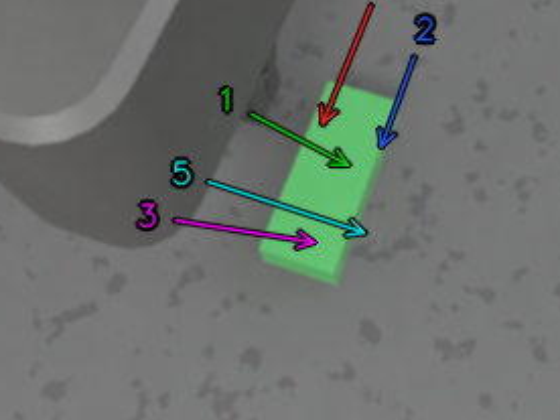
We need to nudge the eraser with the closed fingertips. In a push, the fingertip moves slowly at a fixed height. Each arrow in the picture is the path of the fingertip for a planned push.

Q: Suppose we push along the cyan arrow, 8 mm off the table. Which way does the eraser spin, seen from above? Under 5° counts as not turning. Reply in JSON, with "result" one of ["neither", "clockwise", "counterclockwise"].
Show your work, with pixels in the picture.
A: The push goes from (207, 181) to (364, 232).
In the picture, it goes mostly right.
The center of mass is at (332, 179).
The push's line passes below the center of mass.
Pushing right, below the center of mass, turns it counterclockwise.
Answer: {"result": "counterclockwise"}
